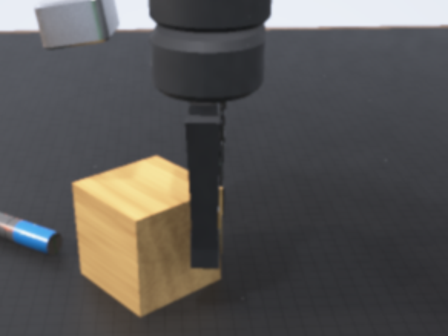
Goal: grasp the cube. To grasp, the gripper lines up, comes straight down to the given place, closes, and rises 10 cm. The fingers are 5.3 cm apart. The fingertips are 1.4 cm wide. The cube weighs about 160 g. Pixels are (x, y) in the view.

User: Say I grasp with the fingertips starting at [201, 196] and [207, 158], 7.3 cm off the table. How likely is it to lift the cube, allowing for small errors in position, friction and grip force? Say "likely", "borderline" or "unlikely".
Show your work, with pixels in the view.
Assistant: Way in: clear.
Between the pads: nothing. They close 0.8 cm short of it.
Answer: unlikely
